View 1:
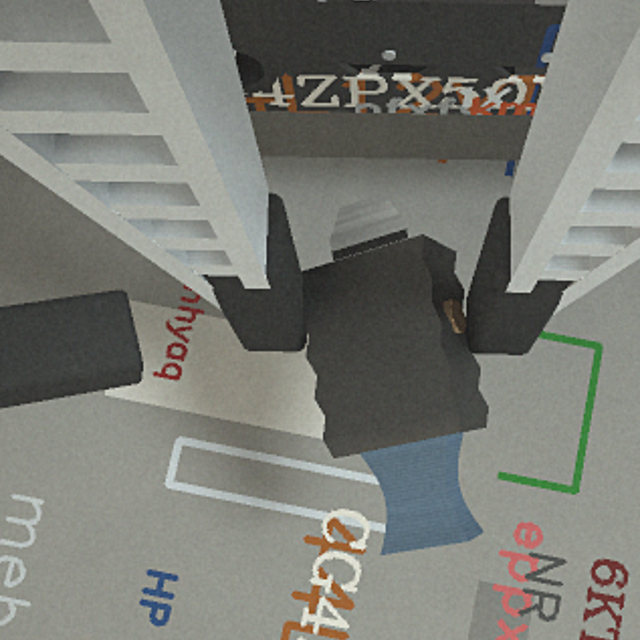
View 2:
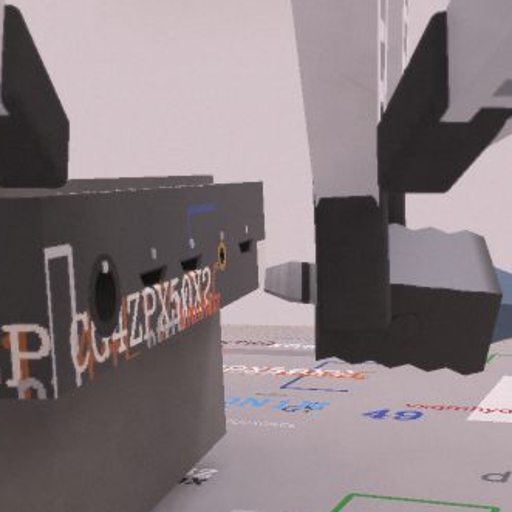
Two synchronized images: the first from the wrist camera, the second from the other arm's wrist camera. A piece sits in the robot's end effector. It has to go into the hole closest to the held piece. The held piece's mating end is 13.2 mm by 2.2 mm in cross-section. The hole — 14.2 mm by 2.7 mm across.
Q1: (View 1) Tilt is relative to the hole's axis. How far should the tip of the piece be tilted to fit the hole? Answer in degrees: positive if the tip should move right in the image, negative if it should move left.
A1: +12°

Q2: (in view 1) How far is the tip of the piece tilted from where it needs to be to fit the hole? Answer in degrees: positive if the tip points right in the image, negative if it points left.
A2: -12°

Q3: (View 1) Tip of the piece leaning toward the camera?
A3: Yes

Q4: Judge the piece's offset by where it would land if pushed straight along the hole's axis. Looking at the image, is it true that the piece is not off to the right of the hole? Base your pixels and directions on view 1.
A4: Yes

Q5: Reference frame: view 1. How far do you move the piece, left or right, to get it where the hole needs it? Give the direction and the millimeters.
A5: 3.9 mm right
